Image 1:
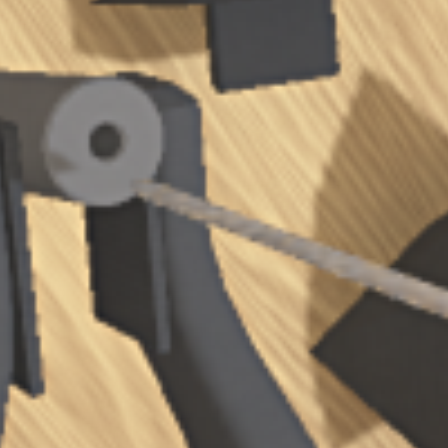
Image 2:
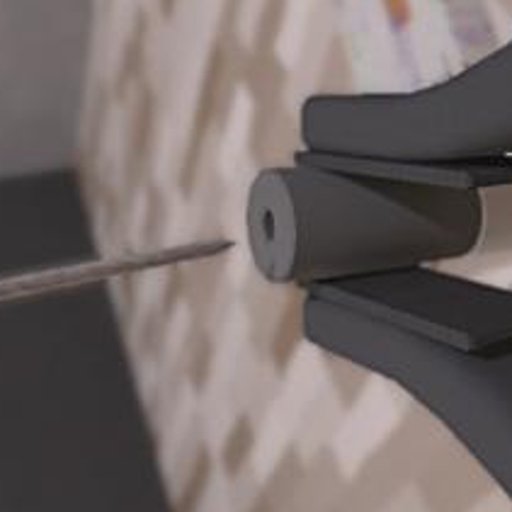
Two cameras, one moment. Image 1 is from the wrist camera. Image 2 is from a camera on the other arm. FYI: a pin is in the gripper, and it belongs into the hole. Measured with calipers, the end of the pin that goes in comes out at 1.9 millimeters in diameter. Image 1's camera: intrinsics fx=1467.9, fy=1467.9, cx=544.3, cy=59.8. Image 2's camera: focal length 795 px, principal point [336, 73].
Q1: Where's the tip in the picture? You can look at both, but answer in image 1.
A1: [130, 183]
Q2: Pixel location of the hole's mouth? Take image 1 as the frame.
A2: [107, 141]
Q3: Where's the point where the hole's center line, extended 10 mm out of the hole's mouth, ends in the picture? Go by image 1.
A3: [157, 147]
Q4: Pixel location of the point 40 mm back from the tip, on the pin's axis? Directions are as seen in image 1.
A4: [358, 270]
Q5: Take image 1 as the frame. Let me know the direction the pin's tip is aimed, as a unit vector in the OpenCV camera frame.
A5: [-0.66, -0.11, 0.74]
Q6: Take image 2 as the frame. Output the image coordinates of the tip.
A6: [238, 242]
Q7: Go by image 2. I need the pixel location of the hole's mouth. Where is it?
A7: [266, 225]
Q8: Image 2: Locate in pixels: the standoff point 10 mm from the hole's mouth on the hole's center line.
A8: [183, 233]
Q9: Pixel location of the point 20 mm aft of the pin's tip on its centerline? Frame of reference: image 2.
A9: [49, 280]
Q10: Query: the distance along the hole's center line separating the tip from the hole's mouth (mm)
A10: 5.1 mm
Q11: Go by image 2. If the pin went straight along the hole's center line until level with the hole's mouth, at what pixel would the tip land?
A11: [280, 237]
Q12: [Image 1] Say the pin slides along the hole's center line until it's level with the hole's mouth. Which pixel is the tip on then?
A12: [105, 179]
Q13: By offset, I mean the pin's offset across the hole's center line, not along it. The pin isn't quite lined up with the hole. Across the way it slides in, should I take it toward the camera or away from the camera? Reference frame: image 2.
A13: away
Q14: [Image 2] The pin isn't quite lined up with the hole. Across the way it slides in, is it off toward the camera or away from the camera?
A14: toward
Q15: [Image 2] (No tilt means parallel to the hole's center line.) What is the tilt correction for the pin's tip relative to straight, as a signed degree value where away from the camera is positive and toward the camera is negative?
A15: -4°
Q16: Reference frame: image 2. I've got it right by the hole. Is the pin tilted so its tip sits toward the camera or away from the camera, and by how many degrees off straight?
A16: Tip away from the camera, 4°
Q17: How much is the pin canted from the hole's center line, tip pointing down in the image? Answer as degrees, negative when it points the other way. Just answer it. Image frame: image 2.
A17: -5
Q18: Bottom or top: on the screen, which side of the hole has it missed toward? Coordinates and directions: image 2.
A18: bottom
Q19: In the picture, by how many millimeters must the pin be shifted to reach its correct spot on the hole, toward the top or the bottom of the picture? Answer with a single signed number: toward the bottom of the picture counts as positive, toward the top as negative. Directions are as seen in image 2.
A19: -1.5 mm
